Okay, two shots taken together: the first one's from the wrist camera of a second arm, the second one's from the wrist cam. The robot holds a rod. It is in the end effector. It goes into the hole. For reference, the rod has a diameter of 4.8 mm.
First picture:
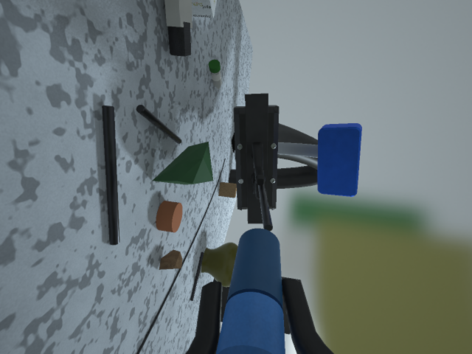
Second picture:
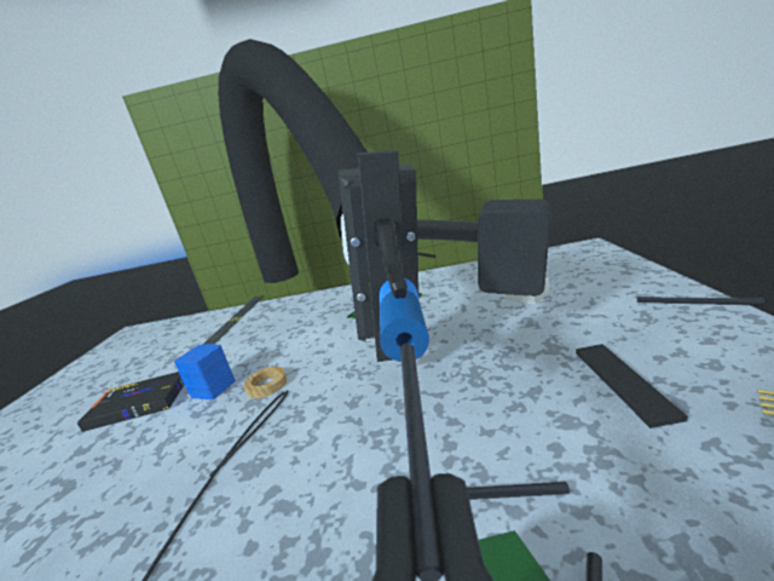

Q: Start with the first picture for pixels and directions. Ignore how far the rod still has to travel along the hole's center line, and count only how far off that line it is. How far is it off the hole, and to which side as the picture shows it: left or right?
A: 4.0 mm to the right
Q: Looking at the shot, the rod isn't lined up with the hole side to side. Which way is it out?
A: Right
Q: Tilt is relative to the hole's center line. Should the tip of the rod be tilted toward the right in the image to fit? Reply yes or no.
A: no
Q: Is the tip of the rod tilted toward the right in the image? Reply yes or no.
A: yes
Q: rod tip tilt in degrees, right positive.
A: 6
